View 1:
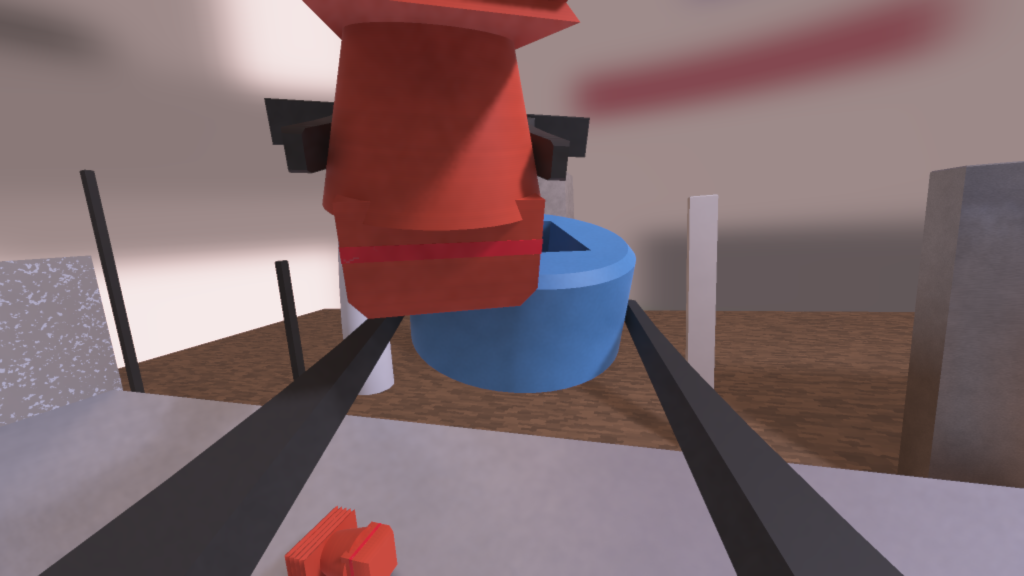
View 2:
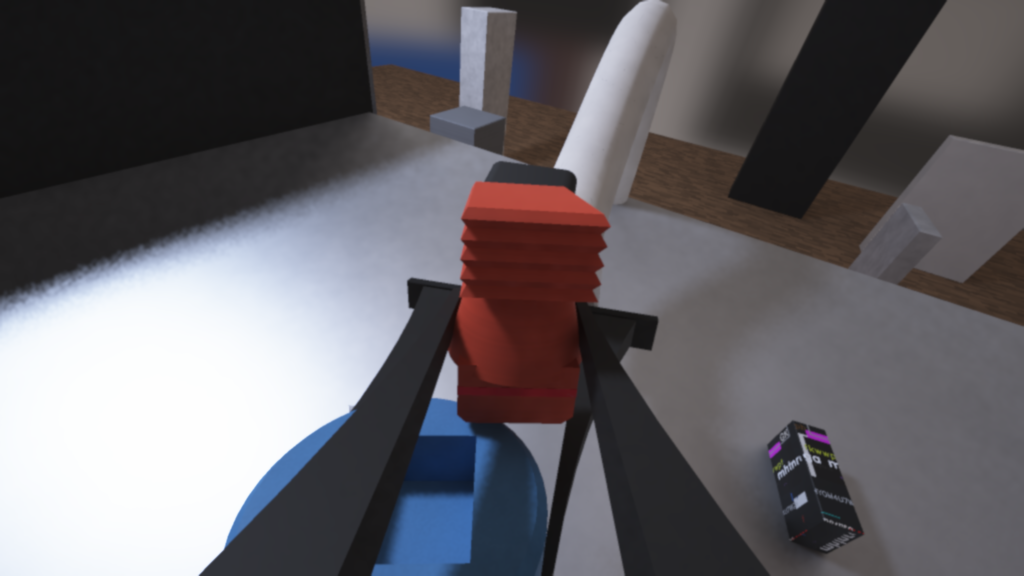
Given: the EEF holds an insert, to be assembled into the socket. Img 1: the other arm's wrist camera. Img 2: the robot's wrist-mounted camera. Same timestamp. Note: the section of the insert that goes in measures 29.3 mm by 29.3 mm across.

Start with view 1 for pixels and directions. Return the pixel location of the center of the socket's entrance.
(519, 235)

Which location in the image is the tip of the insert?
(440, 280)

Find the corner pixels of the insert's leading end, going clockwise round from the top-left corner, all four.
(376, 260), (490, 254), (520, 305), (367, 318)

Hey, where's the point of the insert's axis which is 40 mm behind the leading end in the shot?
(431, 36)

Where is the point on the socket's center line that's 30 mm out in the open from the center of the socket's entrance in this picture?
(526, 119)

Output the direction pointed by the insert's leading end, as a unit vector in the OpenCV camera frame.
[-0.05, 0.90, 0.43]

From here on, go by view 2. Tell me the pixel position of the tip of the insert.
(511, 393)

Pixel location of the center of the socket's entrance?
(402, 488)

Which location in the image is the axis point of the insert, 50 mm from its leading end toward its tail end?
(524, 224)

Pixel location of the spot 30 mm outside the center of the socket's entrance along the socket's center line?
(393, 372)

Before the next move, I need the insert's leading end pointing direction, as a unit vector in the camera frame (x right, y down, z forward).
[-0.06, 0.93, 0.37]

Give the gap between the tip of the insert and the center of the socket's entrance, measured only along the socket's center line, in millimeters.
0.6 mm

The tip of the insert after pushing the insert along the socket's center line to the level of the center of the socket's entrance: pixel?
(511, 394)

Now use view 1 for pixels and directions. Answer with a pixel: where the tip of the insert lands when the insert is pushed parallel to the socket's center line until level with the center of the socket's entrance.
(440, 283)

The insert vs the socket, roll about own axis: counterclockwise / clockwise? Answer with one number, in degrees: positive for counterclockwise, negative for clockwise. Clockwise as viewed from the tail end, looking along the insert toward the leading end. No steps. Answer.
0.2

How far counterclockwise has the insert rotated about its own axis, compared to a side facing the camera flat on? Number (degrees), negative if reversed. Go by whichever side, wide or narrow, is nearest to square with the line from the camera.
4.5

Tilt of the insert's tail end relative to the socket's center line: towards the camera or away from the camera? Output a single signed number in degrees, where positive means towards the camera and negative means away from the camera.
1.7

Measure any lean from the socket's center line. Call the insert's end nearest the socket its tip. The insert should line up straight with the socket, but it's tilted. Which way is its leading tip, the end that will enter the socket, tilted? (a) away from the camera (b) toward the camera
a

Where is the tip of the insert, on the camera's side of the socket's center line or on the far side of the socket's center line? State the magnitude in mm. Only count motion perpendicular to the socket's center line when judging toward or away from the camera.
camera's side, 35.5 mm

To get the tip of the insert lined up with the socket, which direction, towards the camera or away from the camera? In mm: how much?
away, 35.5 mm

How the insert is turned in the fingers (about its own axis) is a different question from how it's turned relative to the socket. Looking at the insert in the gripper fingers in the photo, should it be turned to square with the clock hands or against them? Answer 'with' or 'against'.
with

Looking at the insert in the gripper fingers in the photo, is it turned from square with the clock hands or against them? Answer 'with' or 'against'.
against

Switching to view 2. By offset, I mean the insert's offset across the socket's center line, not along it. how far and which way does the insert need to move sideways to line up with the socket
26.5 mm left

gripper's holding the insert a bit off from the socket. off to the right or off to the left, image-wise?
to the right

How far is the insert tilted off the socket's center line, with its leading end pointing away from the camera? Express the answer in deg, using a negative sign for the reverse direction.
-1.6
